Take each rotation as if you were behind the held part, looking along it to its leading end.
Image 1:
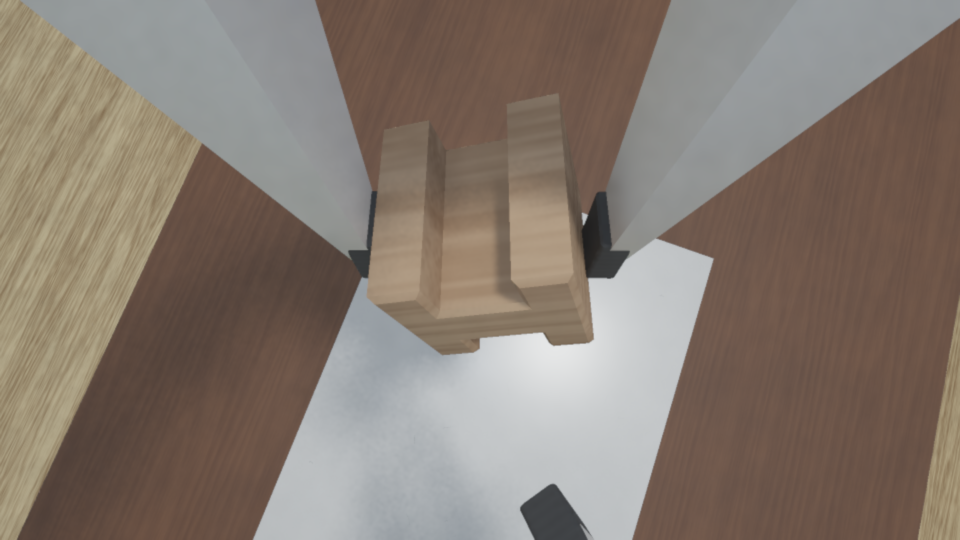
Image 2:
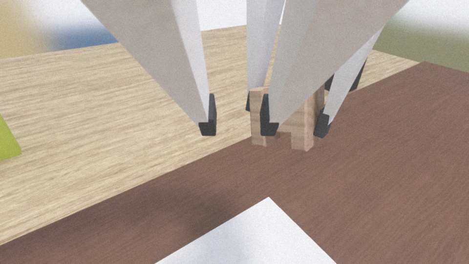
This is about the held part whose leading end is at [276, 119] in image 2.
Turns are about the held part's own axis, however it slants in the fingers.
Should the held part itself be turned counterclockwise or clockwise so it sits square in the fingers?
Counterclockwise
